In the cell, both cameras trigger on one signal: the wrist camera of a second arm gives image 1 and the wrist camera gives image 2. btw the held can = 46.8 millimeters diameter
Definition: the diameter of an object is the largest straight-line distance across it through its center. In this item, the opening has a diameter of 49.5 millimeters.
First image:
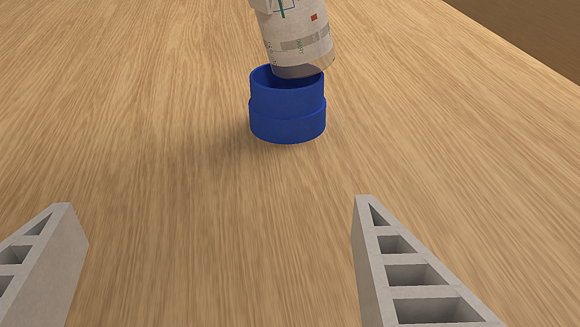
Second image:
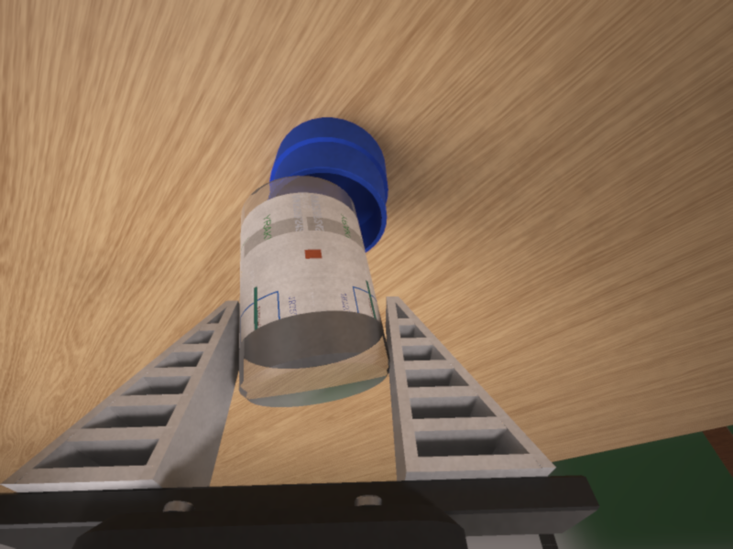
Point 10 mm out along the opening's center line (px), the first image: (286, 61)

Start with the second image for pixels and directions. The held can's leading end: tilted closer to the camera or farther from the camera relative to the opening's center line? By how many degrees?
7° closer

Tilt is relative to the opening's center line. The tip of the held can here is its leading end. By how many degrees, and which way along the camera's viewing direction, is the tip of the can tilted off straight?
7° toward the camera

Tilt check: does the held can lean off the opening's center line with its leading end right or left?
Left

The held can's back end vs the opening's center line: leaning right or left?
Right
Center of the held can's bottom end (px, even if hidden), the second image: (300, 216)
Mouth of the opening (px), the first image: (286, 74)
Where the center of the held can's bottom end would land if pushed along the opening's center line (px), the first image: (304, 72)
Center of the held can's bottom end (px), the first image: (304, 64)
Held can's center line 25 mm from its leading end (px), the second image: (305, 264)

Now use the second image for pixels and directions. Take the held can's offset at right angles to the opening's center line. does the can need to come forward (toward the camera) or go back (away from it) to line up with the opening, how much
back, 5.2 mm
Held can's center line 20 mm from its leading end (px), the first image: (297, 38)
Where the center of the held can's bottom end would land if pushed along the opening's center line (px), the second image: (301, 208)
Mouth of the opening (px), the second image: (327, 221)
